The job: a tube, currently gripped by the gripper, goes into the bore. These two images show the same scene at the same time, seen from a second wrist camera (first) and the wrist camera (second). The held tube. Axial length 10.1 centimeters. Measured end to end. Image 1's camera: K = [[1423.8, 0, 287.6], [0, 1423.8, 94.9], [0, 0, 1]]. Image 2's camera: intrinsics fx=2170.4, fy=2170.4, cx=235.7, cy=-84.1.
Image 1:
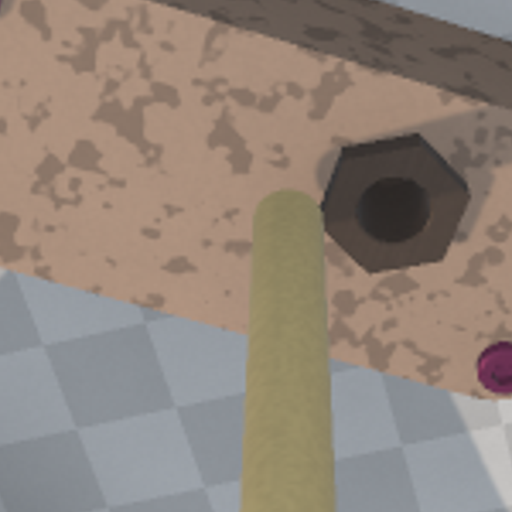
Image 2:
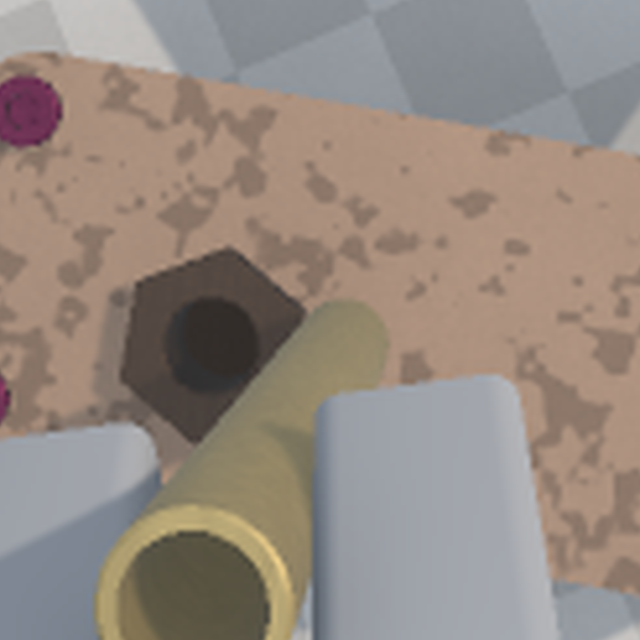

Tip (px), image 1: (288, 220)
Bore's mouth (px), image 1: (394, 211)
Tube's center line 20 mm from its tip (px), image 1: (288, 326)
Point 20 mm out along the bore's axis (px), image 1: (408, 312)
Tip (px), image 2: (344, 343)
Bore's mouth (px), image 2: (210, 346)
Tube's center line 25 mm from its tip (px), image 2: (324, 377)
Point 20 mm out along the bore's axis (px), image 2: (180, 372)
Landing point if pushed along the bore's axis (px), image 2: (346, 339)
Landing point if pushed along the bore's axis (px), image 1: (288, 203)

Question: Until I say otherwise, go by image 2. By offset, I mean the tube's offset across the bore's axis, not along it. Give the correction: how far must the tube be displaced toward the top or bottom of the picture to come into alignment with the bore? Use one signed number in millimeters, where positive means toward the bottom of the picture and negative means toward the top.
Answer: +0.7 mm

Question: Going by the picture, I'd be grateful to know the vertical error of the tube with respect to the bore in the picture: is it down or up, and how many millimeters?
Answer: Up, 0.7 mm

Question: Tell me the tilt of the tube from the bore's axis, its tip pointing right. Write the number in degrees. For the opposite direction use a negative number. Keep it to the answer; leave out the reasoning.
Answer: 0

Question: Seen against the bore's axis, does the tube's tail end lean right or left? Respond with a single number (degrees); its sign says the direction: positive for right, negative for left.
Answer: 0
